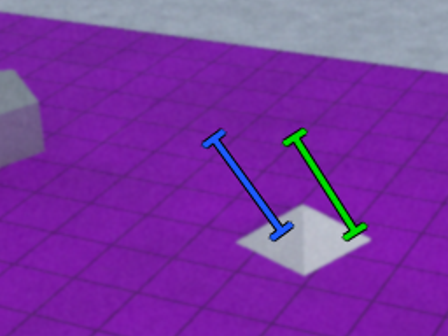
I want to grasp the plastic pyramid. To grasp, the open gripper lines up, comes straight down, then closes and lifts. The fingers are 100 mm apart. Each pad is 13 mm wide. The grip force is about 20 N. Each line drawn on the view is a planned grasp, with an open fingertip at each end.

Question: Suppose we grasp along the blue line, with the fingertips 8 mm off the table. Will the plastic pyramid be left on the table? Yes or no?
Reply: Yes
